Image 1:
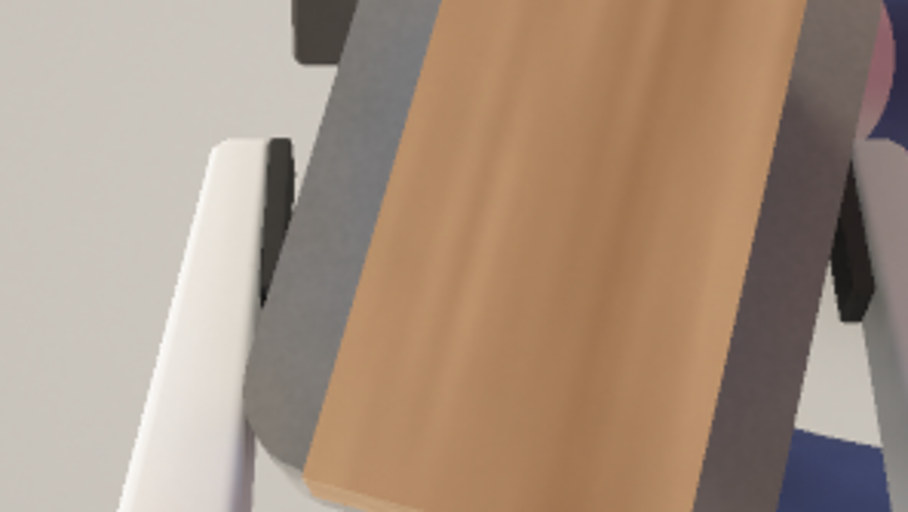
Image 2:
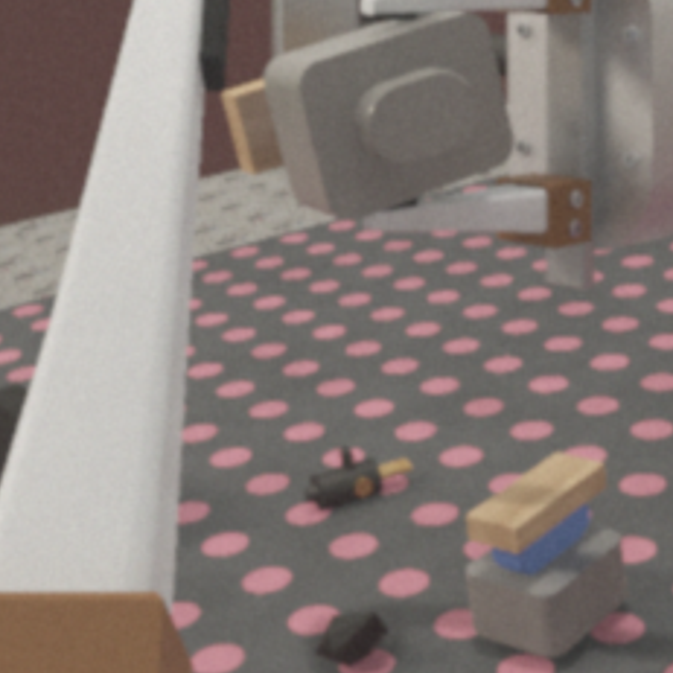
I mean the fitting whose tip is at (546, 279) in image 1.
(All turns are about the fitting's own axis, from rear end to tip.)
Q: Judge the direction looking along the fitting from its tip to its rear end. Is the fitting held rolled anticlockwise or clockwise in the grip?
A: Anticlockwise

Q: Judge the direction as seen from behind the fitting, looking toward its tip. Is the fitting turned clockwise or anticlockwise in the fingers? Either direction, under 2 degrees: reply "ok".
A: Clockwise

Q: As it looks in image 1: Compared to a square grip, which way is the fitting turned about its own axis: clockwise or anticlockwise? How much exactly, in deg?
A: Clockwise, 15.2 degrees

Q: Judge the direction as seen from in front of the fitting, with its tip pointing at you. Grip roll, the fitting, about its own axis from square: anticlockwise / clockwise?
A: Anticlockwise
